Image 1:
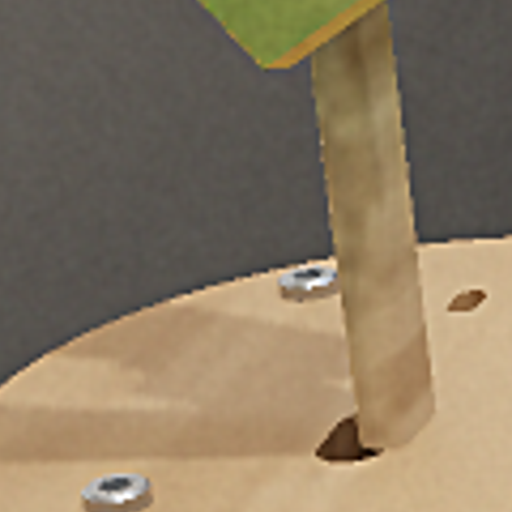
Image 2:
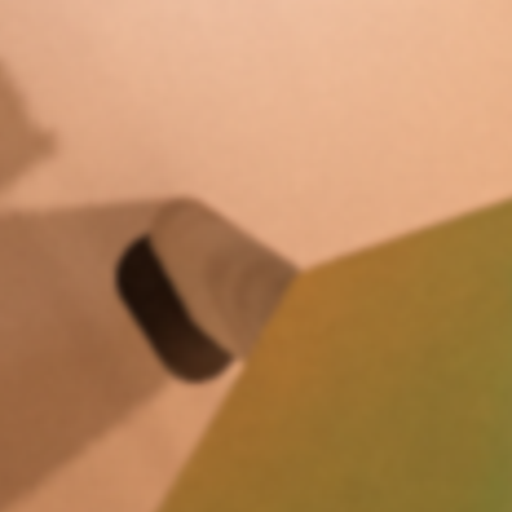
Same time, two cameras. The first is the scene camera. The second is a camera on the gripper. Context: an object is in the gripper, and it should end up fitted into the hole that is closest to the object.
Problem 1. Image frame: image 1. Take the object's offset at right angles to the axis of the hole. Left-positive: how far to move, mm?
2.6 mm
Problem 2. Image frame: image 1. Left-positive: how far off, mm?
-2.6 mm
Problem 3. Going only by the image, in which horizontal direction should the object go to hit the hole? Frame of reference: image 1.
Leftward
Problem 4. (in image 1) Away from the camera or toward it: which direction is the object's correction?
Toward the camera.
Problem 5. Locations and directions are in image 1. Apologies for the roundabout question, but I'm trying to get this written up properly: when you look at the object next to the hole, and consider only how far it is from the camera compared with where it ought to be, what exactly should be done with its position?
Move it closer to the camera
